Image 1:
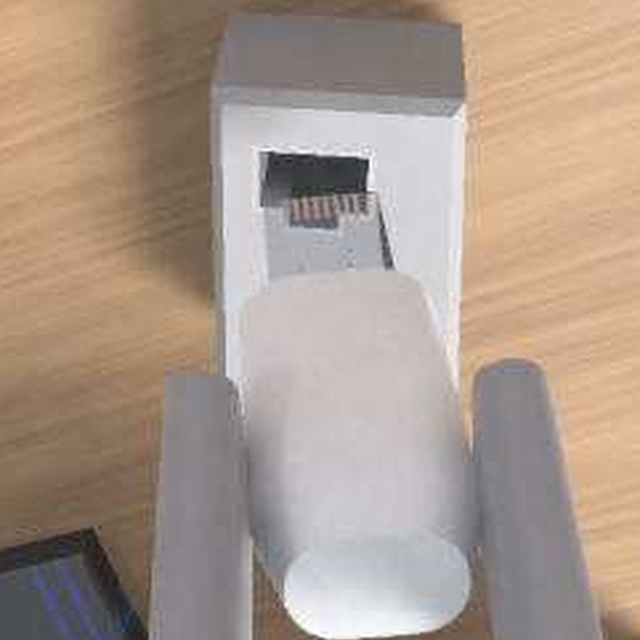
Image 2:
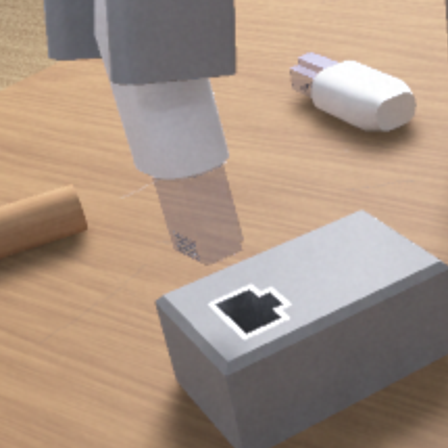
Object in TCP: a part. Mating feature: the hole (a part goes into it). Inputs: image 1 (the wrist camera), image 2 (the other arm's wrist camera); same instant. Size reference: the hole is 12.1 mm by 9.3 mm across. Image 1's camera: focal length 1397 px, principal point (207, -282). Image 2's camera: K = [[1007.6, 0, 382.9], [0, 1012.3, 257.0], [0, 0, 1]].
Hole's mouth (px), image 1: (313, 182)
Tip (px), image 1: (321, 222)
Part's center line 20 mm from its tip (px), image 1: (342, 362)
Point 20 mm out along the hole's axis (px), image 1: (298, 300)
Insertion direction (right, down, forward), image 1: [0.14, -0.26, 0.96]
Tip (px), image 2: (207, 251)
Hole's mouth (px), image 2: (248, 311)
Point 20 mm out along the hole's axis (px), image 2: (225, 207)
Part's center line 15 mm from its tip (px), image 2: (183, 164)
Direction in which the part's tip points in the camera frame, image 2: [0.19, 0.90, 0.40]
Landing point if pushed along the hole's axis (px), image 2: (223, 315)
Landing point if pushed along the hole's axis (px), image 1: (329, 152)
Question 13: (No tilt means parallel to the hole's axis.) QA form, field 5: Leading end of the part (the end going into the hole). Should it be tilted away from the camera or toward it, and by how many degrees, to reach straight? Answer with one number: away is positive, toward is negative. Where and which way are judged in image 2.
9°
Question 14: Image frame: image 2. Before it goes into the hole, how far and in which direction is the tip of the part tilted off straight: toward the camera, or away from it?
9° toward the camera
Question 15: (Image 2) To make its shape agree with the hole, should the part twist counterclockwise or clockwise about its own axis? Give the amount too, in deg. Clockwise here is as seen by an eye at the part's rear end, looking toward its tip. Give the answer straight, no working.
4 degrees clockwise
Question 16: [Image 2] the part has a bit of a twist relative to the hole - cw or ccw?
ccw
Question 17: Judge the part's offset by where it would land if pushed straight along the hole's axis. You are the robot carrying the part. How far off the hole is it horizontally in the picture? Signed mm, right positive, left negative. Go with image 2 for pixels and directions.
-4.3 mm
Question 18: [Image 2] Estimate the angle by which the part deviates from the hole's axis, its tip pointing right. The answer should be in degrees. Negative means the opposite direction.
+3
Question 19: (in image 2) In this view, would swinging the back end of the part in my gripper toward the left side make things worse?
Yes
